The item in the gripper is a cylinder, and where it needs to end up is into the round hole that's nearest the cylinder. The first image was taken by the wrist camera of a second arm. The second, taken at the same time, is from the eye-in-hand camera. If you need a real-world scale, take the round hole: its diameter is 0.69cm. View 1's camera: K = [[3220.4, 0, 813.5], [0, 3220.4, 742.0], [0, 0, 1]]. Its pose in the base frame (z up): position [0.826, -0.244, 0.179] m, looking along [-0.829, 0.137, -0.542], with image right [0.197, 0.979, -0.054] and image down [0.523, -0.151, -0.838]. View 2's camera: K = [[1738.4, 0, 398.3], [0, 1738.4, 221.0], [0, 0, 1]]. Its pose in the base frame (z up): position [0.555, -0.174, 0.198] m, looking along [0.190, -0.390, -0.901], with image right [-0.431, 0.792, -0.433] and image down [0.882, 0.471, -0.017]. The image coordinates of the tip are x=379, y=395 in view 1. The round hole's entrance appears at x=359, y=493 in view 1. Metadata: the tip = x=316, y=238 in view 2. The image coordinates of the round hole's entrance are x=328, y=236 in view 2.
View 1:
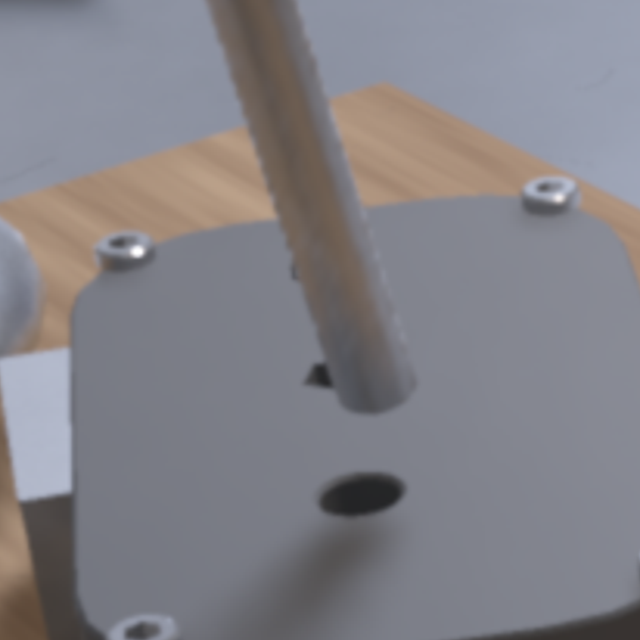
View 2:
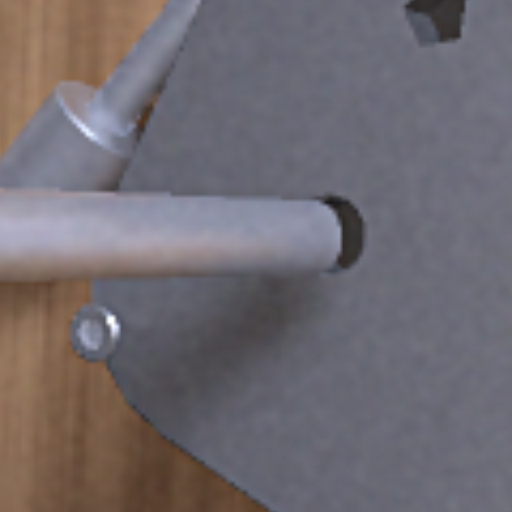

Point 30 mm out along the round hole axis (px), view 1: x=308, y=150
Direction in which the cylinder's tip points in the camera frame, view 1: [0.19, 0.76, 0.62]
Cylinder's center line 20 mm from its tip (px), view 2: x=158, y=236
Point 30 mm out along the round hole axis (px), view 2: x=146, y=232
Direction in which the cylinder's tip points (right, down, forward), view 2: [0.58, 0.01, 0.81]
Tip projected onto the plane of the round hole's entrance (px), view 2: x=357, y=238
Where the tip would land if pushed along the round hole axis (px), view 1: x=392, y=482
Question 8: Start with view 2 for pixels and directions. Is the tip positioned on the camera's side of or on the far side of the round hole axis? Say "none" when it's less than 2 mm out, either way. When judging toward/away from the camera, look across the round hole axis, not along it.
Camera's side
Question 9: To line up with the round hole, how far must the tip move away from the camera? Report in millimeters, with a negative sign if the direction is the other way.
3.0
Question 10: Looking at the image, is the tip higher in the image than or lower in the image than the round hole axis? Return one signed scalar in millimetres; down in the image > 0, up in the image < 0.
0.2
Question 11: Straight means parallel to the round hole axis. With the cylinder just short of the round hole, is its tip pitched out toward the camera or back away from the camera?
Out toward the camera
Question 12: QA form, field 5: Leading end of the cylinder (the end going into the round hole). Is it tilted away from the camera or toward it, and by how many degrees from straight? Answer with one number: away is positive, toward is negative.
-10.0°
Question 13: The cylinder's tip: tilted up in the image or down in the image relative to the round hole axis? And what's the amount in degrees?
0.3° up
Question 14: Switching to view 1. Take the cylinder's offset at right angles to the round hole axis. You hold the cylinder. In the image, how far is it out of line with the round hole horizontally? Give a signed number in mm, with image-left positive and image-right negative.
-2.7 mm
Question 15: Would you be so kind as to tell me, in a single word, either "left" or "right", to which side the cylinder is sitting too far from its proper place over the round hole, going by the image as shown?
right
